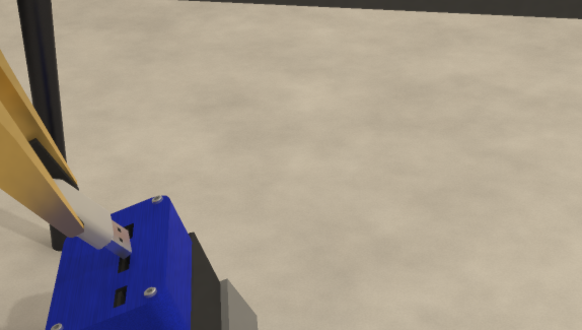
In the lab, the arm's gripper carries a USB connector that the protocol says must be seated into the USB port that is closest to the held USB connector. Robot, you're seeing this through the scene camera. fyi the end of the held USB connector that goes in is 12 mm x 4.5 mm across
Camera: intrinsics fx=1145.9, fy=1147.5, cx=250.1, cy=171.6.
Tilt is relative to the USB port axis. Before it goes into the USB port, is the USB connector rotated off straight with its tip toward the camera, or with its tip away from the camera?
It's rotated with its tip away from the camera.
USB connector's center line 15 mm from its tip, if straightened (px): (108, 213)
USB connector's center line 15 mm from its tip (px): (98, 226)
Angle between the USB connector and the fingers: 14 degrees
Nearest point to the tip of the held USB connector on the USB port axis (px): (119, 254)
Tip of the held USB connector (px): (126, 245)
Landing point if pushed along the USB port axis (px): (130, 254)
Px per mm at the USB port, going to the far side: 1.2
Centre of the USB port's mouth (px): (124, 262)
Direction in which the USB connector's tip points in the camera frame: [0.61, 0.49, 0.62]
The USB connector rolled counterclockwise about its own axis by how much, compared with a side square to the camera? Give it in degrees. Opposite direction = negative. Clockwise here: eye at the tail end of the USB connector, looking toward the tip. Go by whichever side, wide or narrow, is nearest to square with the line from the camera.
-31
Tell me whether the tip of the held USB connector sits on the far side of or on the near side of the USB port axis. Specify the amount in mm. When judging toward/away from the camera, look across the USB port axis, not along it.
3.9 mm to the far side
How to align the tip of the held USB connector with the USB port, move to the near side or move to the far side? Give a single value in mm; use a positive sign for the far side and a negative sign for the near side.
-3.9
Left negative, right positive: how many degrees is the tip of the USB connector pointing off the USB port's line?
22°
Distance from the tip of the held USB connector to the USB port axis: 5.5 mm
